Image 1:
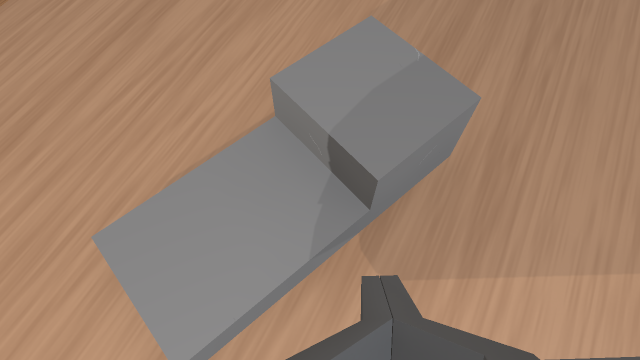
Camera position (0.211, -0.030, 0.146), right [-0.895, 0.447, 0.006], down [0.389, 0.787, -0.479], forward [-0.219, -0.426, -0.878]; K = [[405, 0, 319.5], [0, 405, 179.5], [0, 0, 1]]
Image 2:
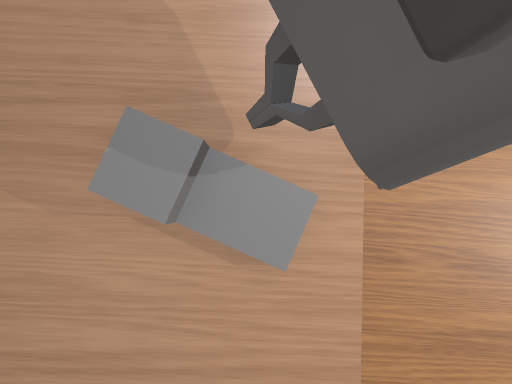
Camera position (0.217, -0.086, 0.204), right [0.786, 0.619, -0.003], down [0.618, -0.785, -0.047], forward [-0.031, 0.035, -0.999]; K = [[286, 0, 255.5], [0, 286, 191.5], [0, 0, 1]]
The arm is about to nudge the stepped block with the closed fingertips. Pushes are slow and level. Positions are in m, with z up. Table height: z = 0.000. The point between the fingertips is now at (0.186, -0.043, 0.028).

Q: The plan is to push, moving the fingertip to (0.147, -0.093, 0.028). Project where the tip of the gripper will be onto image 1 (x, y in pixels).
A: (401, 130)

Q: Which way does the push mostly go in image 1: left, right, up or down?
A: up

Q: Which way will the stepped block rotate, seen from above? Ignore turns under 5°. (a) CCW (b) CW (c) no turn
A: a
